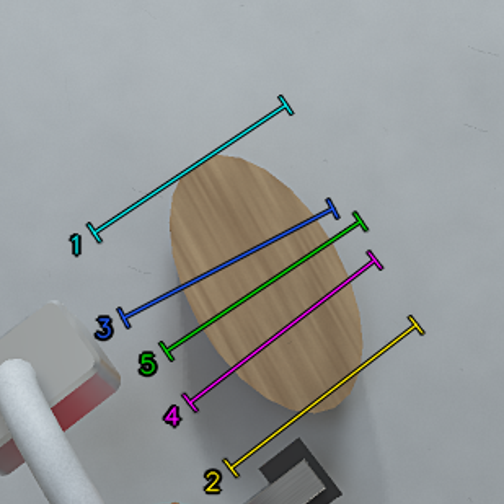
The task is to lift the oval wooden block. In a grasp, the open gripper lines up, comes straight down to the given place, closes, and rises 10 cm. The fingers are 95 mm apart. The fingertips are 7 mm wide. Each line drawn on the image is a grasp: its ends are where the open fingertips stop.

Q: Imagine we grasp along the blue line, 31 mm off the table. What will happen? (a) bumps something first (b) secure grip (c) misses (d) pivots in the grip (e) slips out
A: b
